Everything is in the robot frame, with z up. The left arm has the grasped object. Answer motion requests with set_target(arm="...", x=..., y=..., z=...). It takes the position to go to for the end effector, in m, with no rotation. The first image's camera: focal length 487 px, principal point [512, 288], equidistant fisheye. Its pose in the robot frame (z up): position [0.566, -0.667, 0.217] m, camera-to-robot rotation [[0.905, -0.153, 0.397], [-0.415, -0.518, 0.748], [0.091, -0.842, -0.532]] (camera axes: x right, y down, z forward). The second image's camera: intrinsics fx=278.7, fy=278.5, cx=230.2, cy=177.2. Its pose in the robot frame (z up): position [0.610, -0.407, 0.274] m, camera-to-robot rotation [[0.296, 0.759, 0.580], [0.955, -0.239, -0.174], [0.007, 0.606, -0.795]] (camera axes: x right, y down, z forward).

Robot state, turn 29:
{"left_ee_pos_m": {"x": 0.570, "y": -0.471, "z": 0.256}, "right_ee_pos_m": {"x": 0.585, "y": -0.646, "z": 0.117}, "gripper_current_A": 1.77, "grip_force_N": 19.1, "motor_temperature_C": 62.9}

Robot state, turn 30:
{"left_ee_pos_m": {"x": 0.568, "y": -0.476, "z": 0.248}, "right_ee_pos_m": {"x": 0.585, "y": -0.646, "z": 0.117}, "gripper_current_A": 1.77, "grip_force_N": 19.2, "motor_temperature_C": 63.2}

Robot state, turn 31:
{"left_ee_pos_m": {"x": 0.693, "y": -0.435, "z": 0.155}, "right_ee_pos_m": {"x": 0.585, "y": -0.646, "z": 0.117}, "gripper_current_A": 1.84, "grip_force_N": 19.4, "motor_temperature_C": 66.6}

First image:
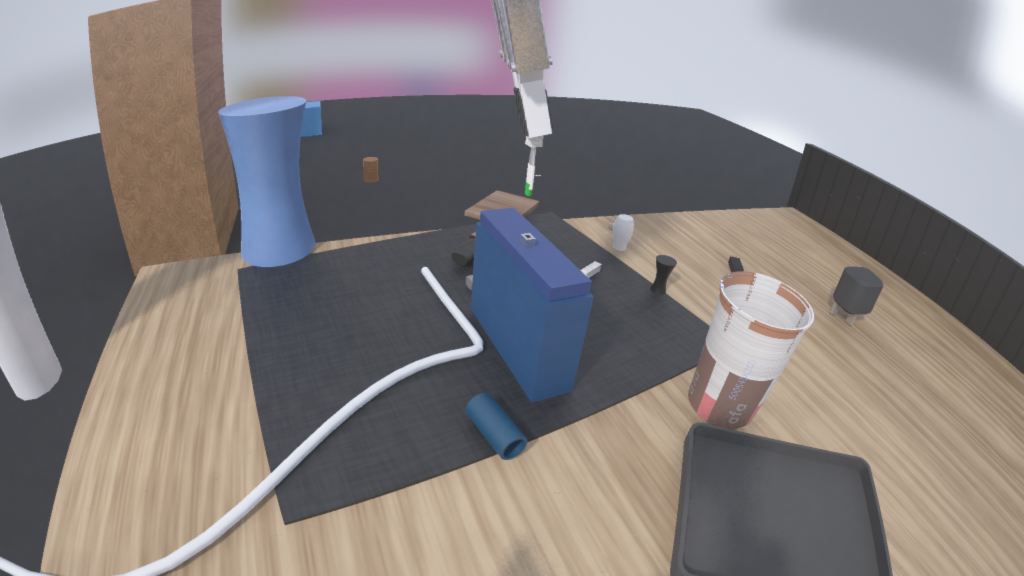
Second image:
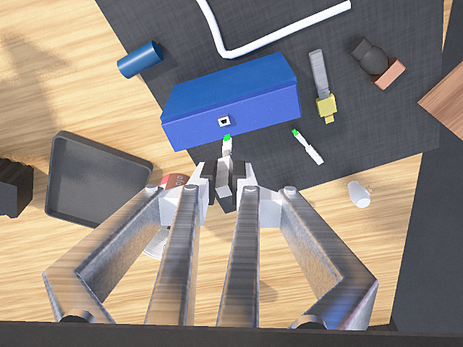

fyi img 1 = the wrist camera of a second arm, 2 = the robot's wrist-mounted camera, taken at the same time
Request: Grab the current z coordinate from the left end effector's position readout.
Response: 0.155

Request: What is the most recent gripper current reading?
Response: 1.84 A

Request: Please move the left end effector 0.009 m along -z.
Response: set_target(arm="left", x=0.693, y=-0.435, z=0.146)
